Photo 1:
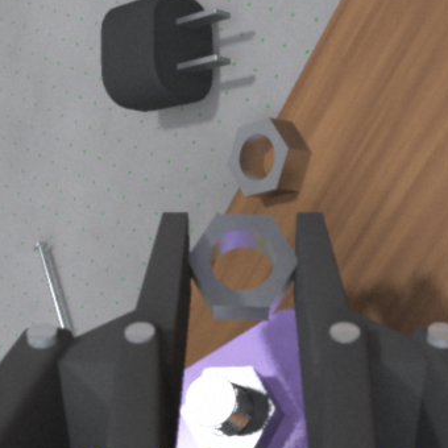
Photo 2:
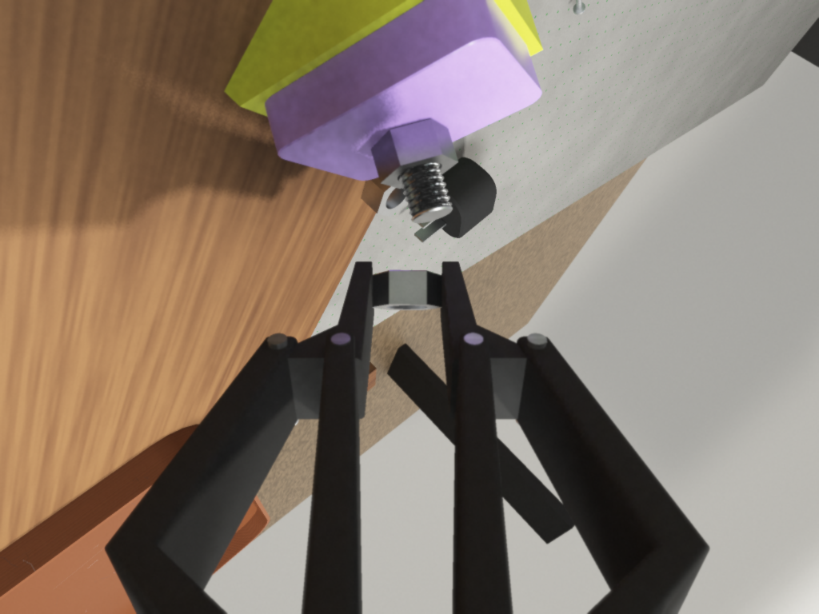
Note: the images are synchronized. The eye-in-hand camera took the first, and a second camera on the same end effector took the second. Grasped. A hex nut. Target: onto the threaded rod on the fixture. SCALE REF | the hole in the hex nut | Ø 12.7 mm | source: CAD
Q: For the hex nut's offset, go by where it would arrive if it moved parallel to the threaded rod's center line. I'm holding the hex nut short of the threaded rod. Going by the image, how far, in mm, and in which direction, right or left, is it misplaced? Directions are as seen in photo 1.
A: 10 mm, right
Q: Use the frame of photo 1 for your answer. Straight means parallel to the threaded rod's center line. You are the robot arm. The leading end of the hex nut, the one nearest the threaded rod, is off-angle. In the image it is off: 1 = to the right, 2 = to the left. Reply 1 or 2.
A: 2
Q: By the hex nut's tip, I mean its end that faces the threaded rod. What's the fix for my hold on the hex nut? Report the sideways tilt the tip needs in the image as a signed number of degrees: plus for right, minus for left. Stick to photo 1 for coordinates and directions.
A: 16.1°
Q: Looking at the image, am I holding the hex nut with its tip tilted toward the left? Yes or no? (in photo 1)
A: Yes
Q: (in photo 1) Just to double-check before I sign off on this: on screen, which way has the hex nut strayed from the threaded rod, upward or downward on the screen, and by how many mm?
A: Upward, 24 mm
